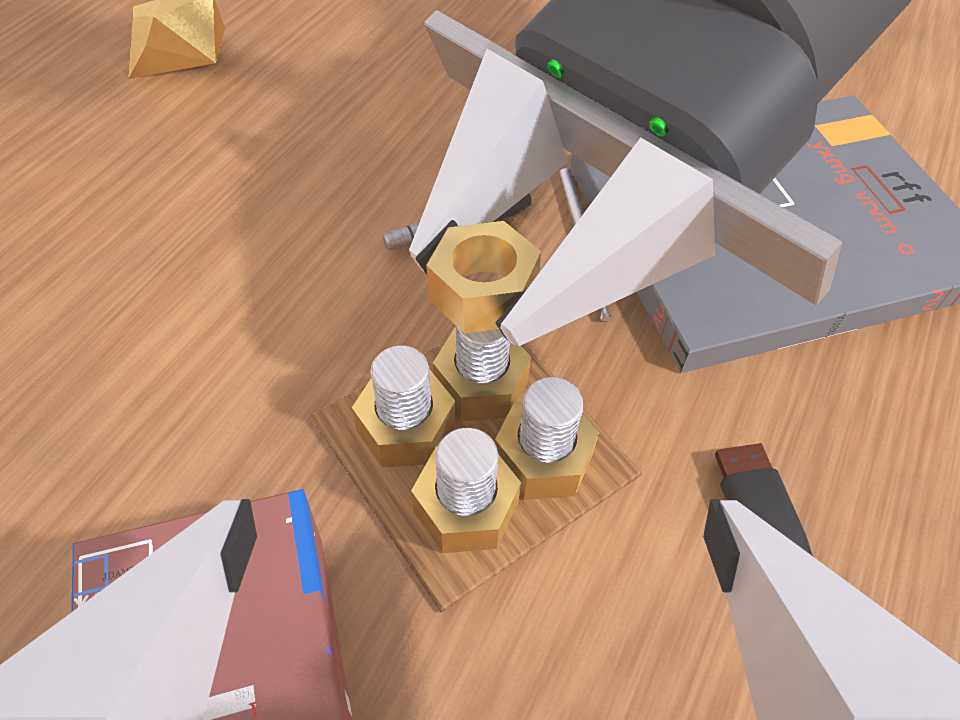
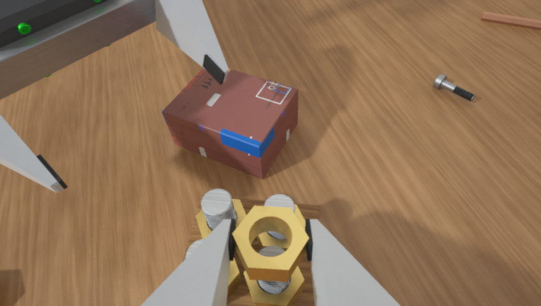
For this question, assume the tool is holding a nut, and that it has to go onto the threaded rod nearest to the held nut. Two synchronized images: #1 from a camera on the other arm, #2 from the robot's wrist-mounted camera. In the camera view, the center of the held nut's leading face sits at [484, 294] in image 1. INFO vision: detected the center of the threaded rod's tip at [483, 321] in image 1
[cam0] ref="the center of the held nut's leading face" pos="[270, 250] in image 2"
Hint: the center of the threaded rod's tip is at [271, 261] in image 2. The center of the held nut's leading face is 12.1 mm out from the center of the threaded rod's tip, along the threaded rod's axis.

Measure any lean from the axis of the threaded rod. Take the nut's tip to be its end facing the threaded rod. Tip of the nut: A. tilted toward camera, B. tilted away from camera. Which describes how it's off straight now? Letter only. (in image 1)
A

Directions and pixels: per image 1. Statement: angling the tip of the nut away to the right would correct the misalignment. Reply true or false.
false

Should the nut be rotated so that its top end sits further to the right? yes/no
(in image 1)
yes
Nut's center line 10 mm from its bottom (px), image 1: [484, 268]
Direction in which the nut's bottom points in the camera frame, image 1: [0.01, 0.62, 0.79]
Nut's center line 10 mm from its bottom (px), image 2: [270, 239]
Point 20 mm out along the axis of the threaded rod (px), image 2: [269, 242]
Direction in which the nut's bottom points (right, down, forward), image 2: [0.00, 0.62, 0.79]
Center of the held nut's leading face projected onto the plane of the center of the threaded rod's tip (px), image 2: [271, 261]
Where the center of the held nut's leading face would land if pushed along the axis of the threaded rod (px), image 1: [483, 322]

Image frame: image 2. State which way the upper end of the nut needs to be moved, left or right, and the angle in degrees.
Left, 3 degrees

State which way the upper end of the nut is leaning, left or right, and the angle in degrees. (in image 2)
Right, 3 degrees

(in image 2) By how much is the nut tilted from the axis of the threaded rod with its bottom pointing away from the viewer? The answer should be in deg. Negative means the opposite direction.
+1

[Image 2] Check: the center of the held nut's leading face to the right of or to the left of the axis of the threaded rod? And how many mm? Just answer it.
0.1 mm right
